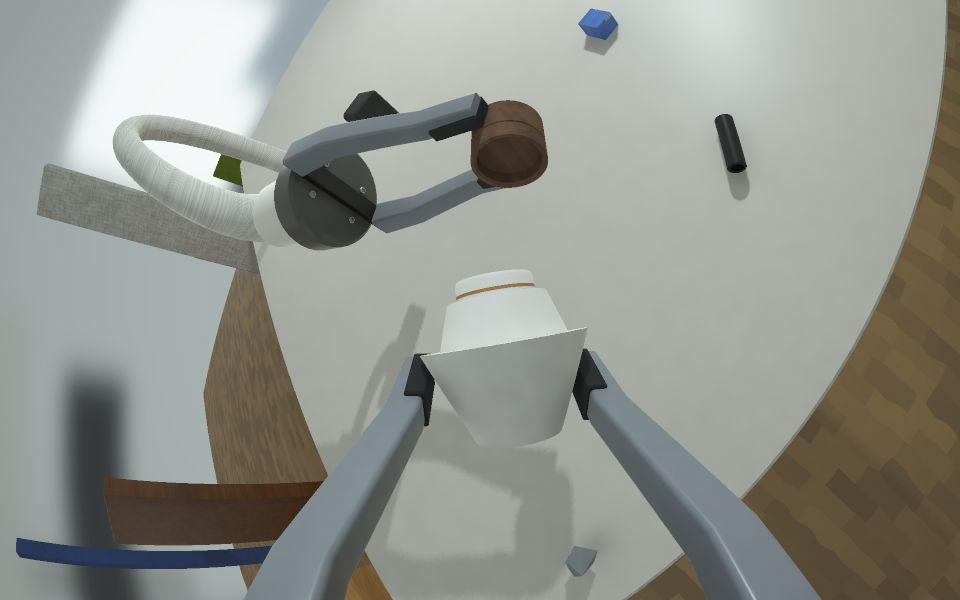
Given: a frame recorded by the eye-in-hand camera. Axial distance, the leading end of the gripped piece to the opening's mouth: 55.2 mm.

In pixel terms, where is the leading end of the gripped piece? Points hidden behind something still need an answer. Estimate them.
(493, 278)

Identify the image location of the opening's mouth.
(509, 162)

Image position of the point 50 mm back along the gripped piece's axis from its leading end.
(517, 420)

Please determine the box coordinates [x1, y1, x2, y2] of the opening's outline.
[476, 139, 542, 184]

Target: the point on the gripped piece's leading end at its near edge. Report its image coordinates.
(493, 271)

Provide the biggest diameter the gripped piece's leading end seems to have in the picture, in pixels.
75 px

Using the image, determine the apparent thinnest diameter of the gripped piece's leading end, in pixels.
12 px

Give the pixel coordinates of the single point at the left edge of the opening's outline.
(476, 163)

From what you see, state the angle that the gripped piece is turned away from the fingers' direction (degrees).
63°

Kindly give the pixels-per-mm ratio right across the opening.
2.4

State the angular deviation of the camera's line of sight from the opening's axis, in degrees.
45°

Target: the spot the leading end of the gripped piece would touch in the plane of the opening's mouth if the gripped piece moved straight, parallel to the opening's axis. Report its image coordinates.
(491, 163)

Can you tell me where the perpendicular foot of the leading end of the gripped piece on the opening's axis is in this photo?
(514, 277)

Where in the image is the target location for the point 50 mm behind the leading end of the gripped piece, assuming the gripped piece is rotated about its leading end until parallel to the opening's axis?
(493, 425)

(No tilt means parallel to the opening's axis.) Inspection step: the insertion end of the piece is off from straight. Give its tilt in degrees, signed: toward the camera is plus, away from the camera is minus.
19°

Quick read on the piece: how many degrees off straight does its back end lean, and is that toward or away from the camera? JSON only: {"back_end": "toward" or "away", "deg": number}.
{"back_end": "away", "deg": 19}

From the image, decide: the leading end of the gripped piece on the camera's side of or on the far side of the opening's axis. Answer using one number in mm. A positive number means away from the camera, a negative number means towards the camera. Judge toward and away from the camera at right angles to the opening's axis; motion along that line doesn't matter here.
0.2

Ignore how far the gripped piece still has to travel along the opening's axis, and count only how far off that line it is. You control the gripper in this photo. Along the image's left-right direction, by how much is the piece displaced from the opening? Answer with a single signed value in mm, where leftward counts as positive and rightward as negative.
+7.6 mm

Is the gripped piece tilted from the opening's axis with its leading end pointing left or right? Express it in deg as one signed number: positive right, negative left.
-9

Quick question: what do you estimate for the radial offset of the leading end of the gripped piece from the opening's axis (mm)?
7.6 mm

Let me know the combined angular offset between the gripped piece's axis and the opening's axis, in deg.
21°
